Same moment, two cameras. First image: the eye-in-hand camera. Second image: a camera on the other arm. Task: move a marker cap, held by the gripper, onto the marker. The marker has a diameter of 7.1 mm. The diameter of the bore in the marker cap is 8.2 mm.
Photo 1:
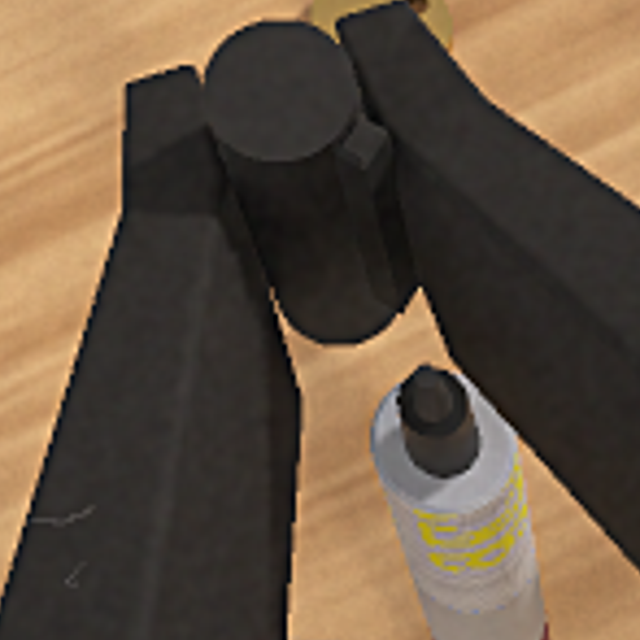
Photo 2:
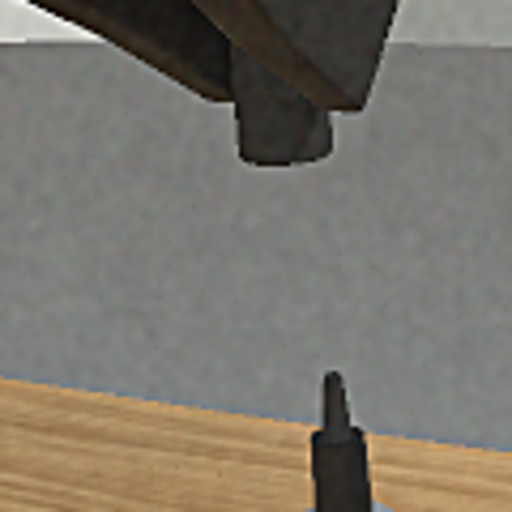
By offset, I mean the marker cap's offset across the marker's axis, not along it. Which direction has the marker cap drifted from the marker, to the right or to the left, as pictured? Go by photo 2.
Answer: It has drifted to the left.
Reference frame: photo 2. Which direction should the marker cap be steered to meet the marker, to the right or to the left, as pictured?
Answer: It should be steered to the right.
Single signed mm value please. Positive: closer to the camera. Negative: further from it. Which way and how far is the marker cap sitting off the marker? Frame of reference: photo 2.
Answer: -3.7
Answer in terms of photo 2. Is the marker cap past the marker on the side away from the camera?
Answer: Yes
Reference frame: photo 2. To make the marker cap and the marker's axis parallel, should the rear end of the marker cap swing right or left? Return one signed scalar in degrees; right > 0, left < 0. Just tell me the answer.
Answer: 0
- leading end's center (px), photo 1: (338, 283)
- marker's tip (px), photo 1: (426, 375)
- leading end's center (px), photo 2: (286, 155)
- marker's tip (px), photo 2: (332, 375)
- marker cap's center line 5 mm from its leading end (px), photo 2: (282, 110)
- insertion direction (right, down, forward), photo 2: [0.02, 0.93, 0.36]
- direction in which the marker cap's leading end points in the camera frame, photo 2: [0.02, 0.93, 0.36]
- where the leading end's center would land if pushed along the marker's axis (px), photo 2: (302, 366)
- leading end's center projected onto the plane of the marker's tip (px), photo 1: (369, 383)
